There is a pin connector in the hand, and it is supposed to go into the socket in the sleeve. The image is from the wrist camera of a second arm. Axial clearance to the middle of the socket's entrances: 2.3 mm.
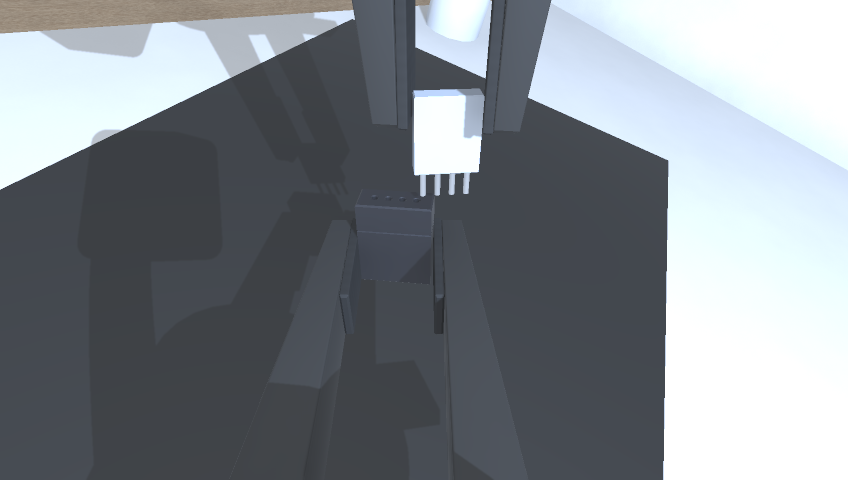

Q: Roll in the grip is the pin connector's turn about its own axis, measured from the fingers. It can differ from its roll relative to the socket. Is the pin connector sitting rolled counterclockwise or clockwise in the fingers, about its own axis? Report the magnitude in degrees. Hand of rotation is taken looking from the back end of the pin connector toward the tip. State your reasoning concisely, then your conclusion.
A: Across its tip, its midline runs from (420, 195) to (468, 192)
Square in the fingers, that would run from (420, 192) to (468, 195)
So it's rolled about 13° counterclockwise
So: counterclockwise, 13 degrees

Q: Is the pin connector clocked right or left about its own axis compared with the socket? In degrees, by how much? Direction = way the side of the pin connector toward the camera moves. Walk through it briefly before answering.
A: Across its tip, its midline runs from (420, 195) to (468, 192)
Matched to the socket, that would run from (420, 192) to (468, 195)
So it's rolled about 13° right
So: right, 13 degrees

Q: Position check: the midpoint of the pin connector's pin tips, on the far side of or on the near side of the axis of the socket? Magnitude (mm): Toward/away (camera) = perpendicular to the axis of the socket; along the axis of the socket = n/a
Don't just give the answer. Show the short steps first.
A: Tip at (444, 193), socket at (395, 198)
Gap along the axis ≈ 2.3 mm
Pushed straight in, it lands at (444, 201)
Its miss has a component of 2.7 px to the near side
Scale that way ≈ 2.15 px/mm
Offset = 2.7 / 2.15 = 1.3 mm
So: near side, 1.3 mm

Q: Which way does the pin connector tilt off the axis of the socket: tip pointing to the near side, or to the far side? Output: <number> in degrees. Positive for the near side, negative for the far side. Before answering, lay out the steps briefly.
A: If it were straight, the pin connector would be seen about 59° from end-on
It's seen about 59° from end-on
Its back end leans 59 - 59 = 0°
So: 0

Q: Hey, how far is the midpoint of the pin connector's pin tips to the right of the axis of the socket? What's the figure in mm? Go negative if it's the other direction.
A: 12.0

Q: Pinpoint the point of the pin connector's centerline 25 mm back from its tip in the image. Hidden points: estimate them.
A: (448, 92)

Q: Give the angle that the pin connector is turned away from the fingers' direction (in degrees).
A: 0 degrees

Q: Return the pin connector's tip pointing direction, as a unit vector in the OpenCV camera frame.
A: [-0.01, 0.80, 0.60]

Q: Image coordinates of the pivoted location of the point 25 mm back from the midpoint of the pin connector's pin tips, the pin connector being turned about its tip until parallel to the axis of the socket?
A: (448, 92)
